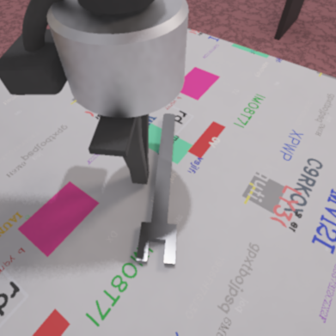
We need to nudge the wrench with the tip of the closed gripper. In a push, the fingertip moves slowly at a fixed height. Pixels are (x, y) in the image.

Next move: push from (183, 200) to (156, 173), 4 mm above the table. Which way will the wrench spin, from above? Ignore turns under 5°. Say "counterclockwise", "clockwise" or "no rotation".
no rotation
